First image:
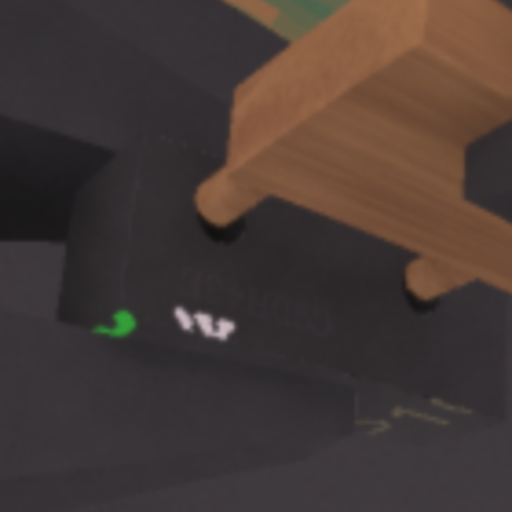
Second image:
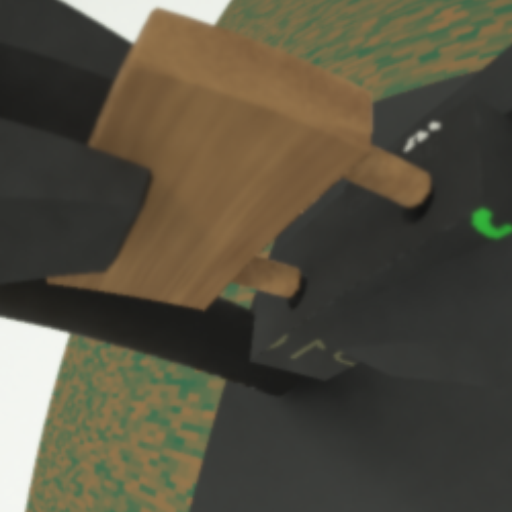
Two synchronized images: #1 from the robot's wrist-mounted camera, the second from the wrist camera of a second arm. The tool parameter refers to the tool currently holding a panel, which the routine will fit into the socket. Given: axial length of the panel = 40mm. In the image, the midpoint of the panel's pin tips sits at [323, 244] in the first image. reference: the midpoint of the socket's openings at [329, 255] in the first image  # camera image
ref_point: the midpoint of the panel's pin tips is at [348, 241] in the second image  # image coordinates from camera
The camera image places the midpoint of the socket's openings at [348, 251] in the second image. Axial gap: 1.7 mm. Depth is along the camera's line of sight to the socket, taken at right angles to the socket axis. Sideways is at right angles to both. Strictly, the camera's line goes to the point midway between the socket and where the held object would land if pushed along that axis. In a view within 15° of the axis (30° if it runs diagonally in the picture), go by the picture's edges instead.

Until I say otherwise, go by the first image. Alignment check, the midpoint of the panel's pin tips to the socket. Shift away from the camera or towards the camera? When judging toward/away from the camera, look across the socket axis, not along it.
Away
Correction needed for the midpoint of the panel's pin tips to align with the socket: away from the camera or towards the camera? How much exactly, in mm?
1.8 mm away
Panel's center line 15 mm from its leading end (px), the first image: [409, 196]
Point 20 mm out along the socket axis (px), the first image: [446, 198]
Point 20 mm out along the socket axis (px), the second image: [230, 208]
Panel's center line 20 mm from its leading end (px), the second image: [226, 199]
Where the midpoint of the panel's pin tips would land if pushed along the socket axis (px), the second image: [358, 245]
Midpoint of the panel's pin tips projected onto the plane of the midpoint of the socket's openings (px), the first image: [314, 249]
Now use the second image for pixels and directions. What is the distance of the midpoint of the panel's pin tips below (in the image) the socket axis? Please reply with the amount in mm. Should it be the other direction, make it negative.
-1.5
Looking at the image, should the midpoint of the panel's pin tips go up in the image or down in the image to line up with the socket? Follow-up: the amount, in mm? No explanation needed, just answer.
1.5 mm down
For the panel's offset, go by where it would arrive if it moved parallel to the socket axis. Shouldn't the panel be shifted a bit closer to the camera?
No
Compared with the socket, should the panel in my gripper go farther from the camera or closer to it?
It should go farther from the camera.
